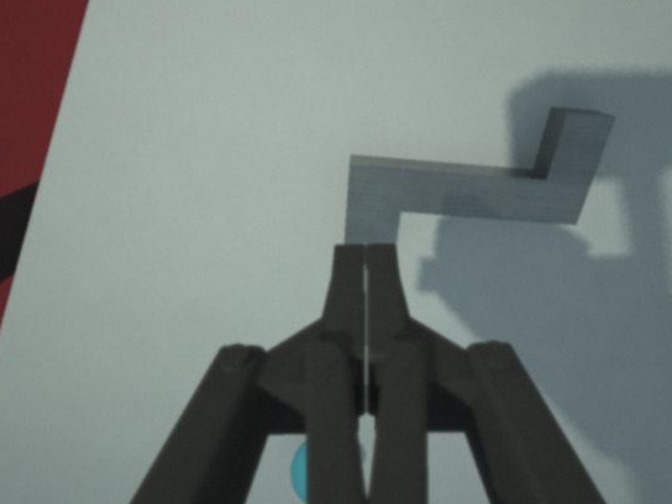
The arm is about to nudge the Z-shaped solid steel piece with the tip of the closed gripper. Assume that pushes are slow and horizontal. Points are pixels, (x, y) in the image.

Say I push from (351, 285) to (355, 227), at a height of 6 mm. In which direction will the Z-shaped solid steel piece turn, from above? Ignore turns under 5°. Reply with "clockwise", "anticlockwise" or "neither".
clockwise
